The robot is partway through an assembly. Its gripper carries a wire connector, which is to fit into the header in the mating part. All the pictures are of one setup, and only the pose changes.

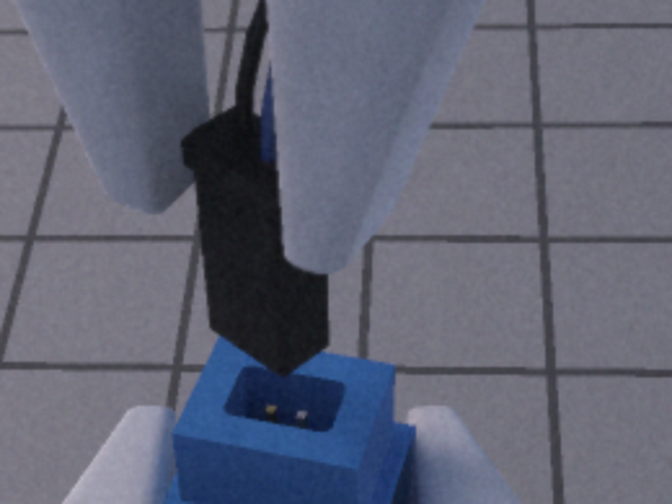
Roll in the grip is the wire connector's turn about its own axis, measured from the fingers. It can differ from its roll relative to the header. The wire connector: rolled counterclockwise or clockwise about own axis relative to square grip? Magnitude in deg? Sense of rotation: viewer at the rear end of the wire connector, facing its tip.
Clockwise, 15°

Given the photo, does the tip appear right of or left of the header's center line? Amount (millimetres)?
Left, 0.9 mm

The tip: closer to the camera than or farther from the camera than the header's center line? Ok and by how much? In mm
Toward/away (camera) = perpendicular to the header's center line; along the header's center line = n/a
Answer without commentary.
Closer, 1.6 mm

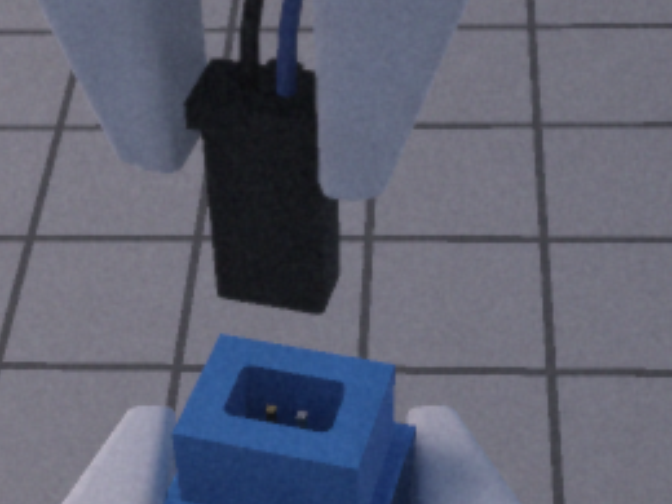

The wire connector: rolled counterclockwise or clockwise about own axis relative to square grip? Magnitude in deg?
0°

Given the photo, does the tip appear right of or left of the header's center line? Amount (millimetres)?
0.0 mm

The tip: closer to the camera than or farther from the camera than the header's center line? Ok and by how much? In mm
0.0 mm

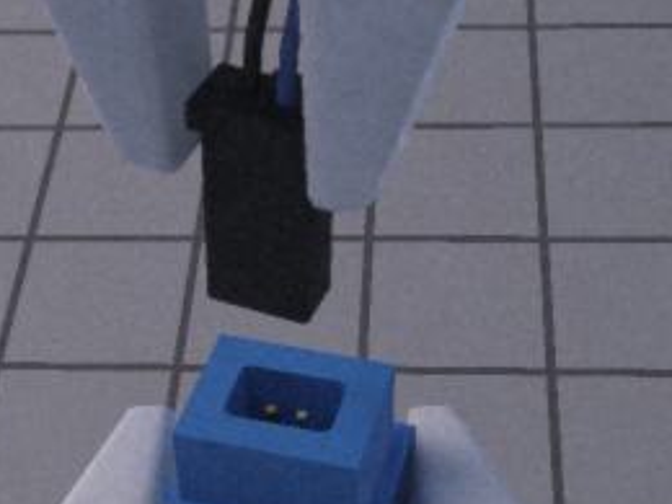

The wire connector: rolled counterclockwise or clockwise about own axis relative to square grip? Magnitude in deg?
0°

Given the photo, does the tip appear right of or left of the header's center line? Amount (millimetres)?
Left, 0.7 mm

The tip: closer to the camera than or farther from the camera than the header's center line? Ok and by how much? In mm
Farther, 1.0 mm

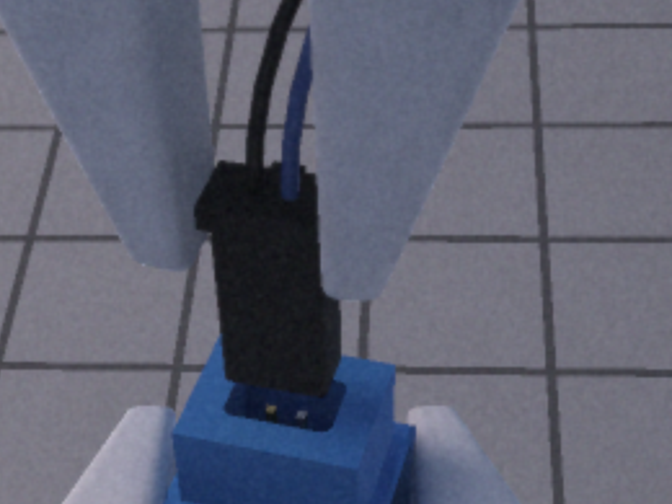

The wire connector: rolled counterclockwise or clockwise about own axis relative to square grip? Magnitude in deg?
0°

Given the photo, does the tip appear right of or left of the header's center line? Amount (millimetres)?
0.0 mm

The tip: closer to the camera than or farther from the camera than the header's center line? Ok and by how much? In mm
Farther, 0.1 mm

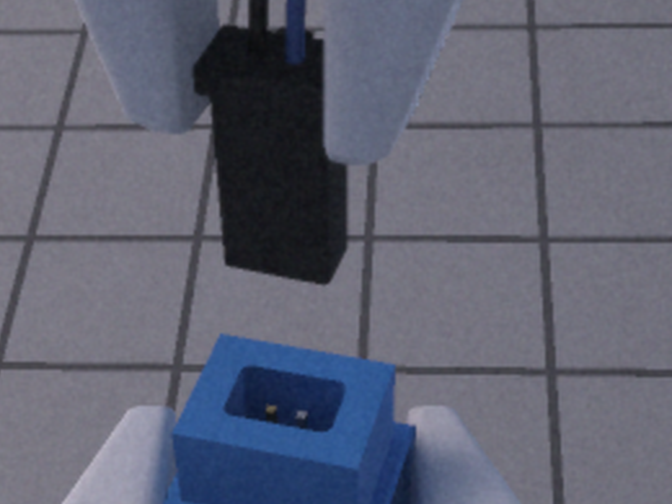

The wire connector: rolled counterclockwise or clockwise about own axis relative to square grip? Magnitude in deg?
0°

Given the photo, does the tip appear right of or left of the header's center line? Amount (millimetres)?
Right, 0.7 mm

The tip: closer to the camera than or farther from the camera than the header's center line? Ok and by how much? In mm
Farther, 1.7 mm

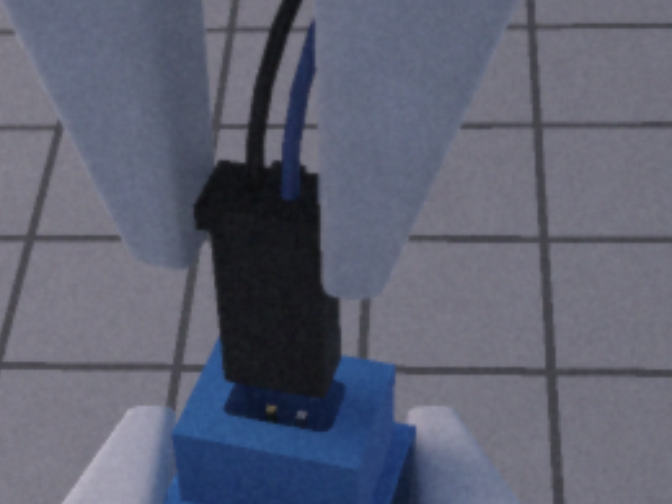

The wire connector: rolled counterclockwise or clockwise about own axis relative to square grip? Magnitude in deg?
0°

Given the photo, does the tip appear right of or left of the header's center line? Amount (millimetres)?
Left, 0.1 mm

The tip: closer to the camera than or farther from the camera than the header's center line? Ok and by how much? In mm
Closer, 0.2 mm

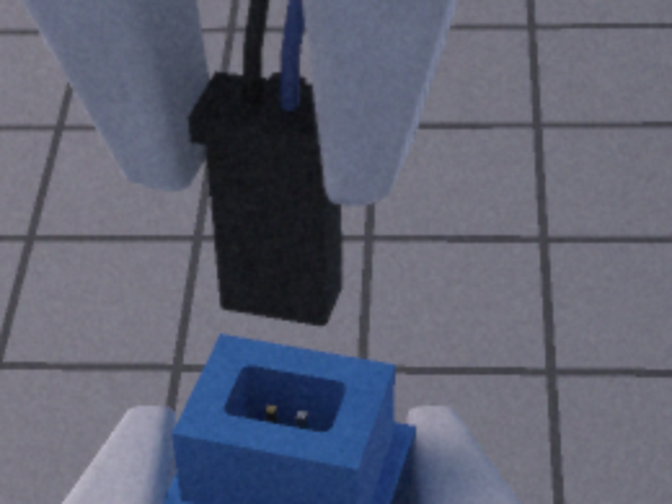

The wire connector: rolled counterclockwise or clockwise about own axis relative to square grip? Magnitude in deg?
0°

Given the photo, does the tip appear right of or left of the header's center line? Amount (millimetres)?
Right, 0.2 mm

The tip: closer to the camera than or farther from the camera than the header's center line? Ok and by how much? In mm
Closer, 0.1 mm

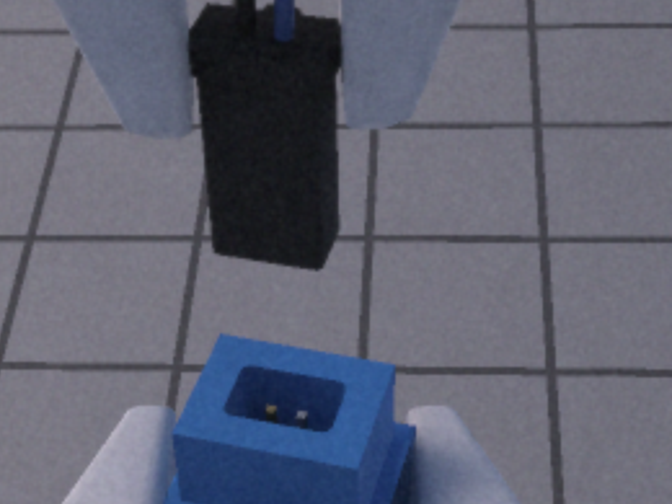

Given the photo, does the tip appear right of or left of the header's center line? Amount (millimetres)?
0.0 mm

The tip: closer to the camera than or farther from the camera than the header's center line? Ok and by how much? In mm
Closer, 0.1 mm
